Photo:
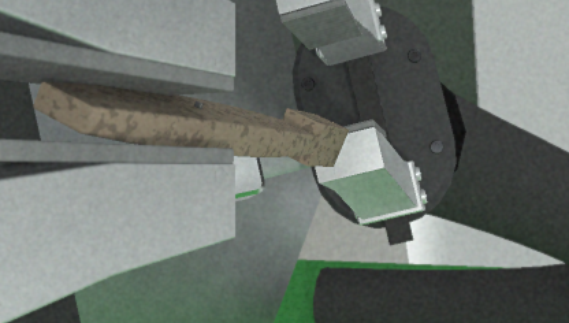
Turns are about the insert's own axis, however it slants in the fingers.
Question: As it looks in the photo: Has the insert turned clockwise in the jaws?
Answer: yes
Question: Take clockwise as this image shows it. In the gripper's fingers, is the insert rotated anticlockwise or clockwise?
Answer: clockwise
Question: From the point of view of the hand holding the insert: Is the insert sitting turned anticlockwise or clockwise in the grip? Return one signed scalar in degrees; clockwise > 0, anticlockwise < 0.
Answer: +24.2
